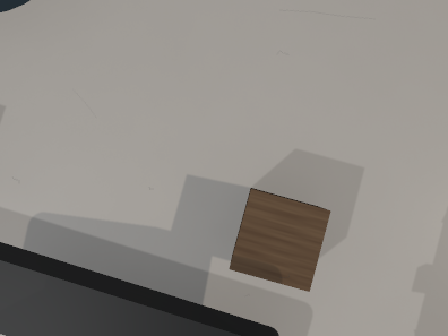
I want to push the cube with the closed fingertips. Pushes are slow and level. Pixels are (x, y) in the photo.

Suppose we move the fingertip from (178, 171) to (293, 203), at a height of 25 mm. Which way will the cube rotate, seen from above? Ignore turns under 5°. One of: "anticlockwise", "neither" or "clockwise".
clockwise
